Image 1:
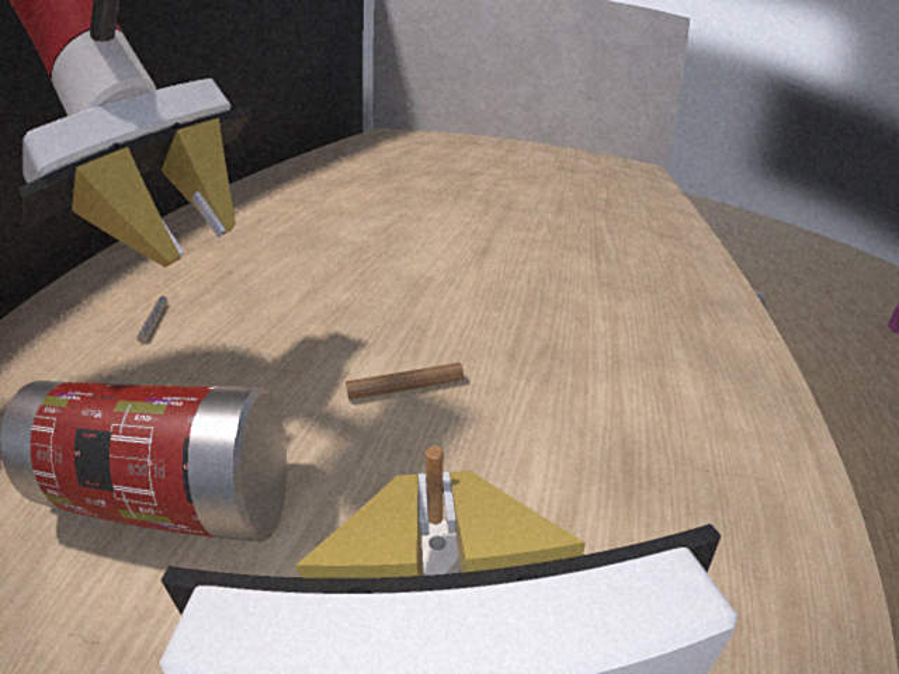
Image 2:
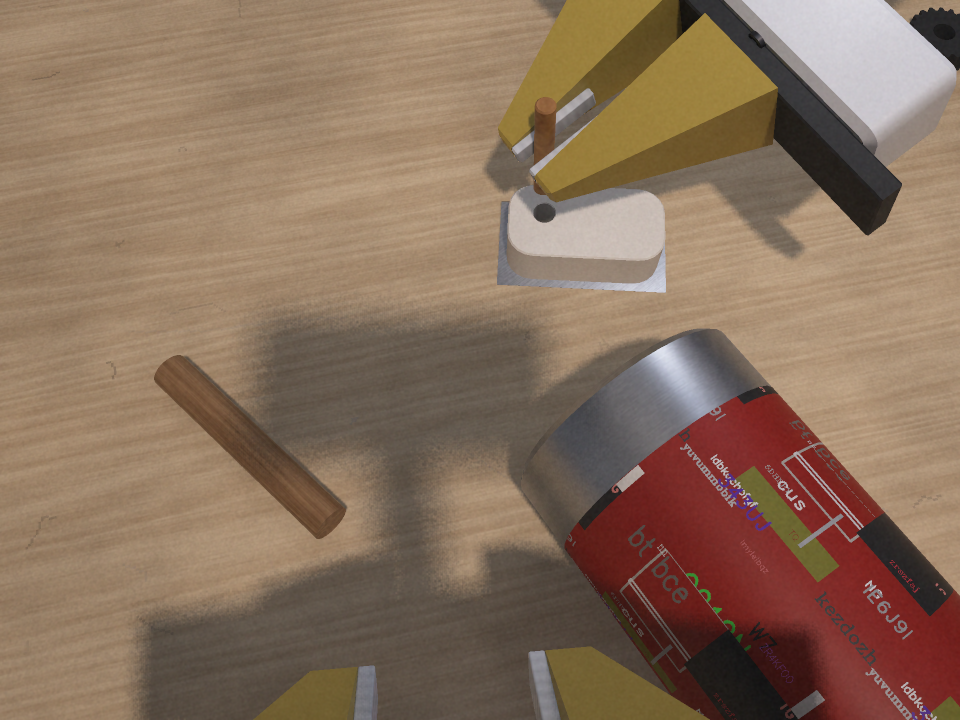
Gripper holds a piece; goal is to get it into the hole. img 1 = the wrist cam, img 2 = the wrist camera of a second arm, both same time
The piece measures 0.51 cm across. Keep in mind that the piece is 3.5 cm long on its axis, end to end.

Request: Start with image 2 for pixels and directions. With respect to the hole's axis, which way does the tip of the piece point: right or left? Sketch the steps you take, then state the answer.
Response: Tip at (542,187)
30 mm back along its center line: (545,116)
If it were straight, that would be at (549,118)
The difference has a component of 4.2 px left
At about 4.19 px/mm, that's 4.2 / 4.19 = 1.0 mm
Its back end leans asin(1.0 / 30) = 2° that way, so its tip points right
Final answer: right
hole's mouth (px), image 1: (437,542)
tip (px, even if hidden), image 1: (435,519)
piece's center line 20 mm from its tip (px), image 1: (434,483)
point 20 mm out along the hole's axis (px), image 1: (435,512)
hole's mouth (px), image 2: (544,212)
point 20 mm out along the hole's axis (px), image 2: (548,172)
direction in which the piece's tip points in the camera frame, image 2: [0.04, 0.40, 0.91]
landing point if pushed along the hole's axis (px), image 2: (540,215)
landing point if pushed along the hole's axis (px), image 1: (437,539)
